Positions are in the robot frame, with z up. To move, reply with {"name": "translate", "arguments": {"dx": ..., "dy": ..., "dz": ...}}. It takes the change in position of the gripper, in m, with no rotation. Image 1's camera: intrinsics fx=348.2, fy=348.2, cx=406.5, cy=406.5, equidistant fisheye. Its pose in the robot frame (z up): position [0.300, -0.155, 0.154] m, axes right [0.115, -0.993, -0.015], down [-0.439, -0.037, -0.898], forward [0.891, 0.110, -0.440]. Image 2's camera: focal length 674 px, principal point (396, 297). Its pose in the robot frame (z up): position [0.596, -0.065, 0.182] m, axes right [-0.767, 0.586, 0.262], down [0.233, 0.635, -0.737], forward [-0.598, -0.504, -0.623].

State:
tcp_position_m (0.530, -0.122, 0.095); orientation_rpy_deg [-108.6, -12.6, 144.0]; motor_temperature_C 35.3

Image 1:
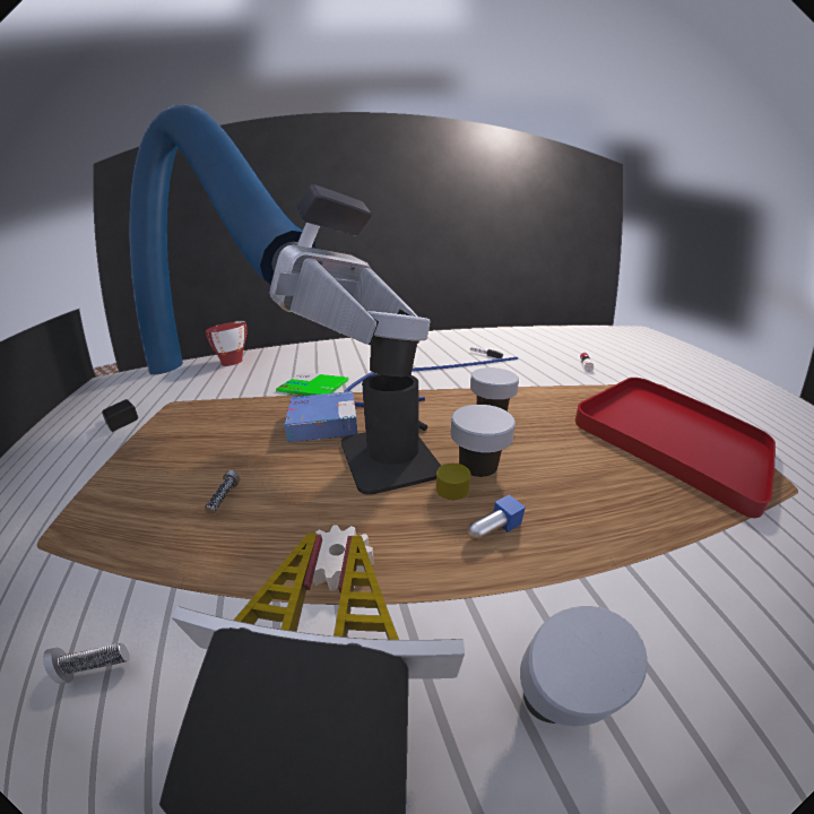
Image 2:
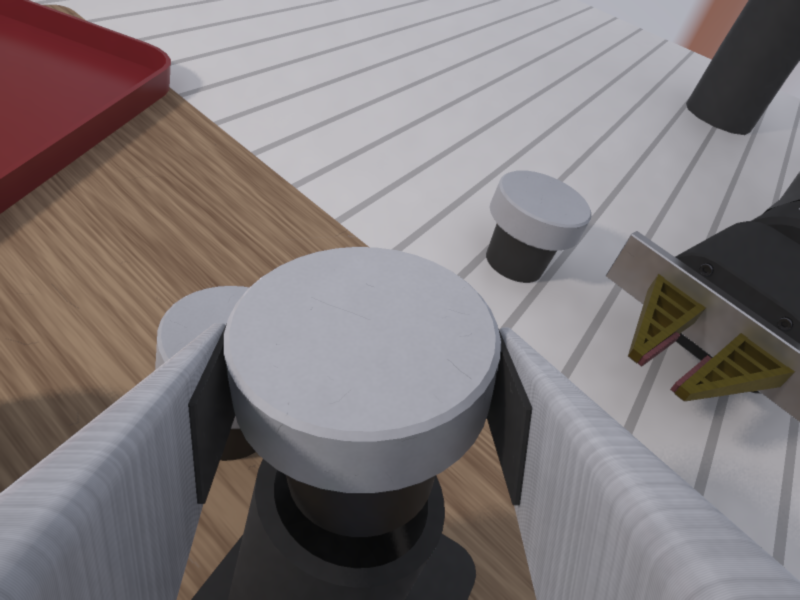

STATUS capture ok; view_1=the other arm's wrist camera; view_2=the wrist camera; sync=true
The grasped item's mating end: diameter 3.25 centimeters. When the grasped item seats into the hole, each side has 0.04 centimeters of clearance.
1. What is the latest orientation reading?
[-108.6, -12.6, 144.0]
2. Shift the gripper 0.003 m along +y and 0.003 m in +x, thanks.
{"name": "translate", "arguments": {"dx": 0.003, "dy": 0.003, "dz": 0.000}}
